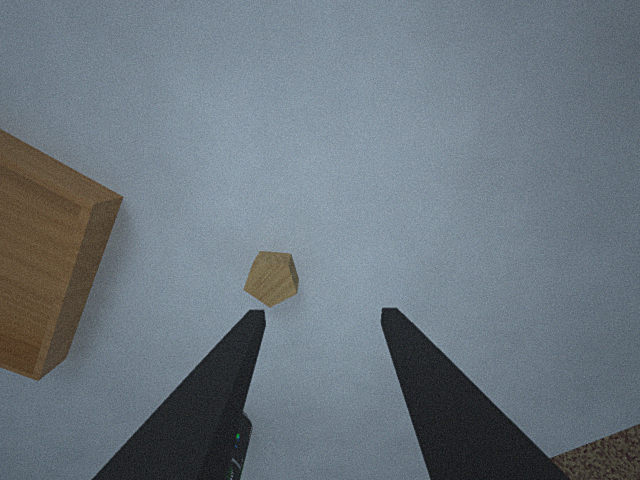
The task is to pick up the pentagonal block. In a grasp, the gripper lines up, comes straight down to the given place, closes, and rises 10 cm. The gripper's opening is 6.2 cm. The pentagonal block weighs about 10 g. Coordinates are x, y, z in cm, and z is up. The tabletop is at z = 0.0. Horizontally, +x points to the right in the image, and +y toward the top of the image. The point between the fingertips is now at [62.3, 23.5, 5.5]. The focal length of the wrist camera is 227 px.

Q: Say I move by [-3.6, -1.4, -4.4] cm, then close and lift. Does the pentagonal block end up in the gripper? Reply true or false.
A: true
